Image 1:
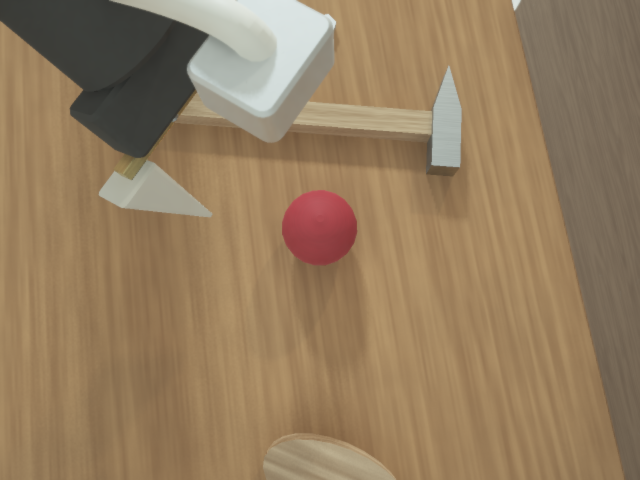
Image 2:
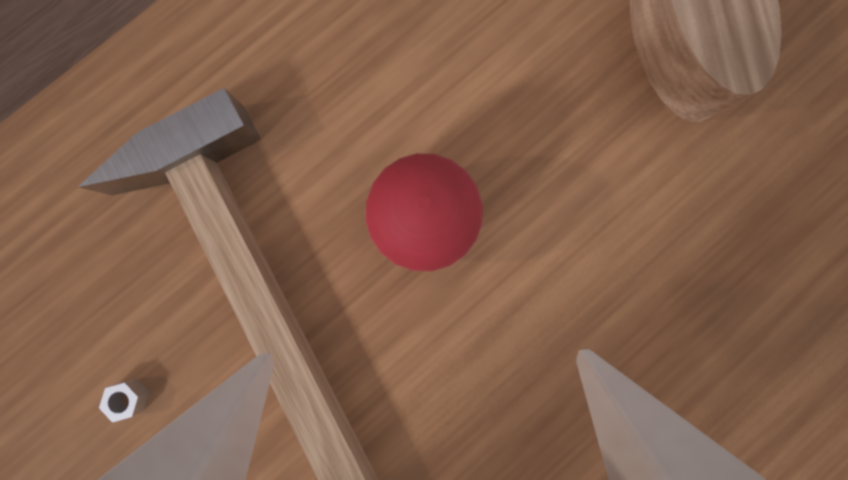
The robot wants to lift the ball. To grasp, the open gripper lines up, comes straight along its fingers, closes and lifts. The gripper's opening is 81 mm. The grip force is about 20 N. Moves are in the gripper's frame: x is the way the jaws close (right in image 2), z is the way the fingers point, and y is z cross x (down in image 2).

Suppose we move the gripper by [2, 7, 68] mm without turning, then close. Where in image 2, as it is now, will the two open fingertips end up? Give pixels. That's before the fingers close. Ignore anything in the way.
[330, 235] and [526, 232]

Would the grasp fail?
Yes

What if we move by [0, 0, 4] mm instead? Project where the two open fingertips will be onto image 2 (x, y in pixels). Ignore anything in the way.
[277, 344] and [572, 341]

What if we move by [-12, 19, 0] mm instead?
[246, 400] and [522, 397]
